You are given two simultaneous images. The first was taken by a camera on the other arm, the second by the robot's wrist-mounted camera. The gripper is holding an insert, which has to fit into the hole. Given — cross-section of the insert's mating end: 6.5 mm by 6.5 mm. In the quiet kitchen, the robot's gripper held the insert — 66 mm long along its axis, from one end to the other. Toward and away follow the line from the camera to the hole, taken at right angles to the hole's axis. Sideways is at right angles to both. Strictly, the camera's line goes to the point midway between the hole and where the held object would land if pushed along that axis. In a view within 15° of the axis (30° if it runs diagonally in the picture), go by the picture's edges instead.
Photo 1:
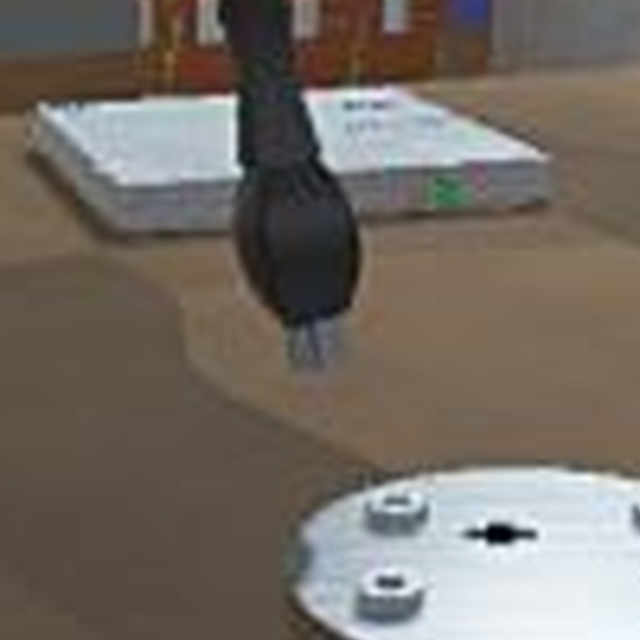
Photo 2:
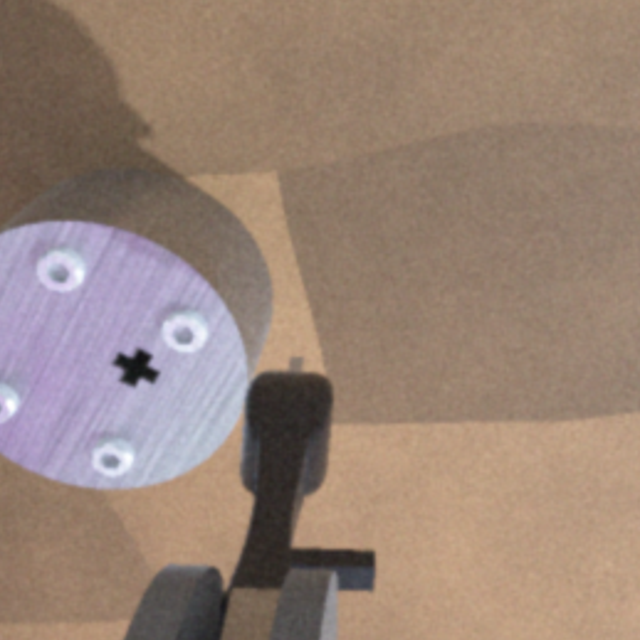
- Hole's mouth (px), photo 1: [500, 534]
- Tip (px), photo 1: [320, 364]
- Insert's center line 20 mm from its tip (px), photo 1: [288, 197]
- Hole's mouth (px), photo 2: [136, 368]
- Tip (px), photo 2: [295, 376]
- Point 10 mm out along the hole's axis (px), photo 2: [113, 406]
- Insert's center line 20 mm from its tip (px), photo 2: [284, 450]
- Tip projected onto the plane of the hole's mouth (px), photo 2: [307, 333]
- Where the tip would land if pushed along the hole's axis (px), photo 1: [321, 460]

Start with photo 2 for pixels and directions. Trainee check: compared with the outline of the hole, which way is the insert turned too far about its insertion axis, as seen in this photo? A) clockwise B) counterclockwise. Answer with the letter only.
B

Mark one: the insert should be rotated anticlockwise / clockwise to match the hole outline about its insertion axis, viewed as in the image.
clockwise

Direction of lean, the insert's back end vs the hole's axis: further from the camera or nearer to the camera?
Nearer

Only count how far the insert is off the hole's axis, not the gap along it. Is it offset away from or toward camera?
Toward

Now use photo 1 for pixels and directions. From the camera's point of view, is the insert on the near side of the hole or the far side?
The far side.

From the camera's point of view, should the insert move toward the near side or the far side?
Toward the near side.
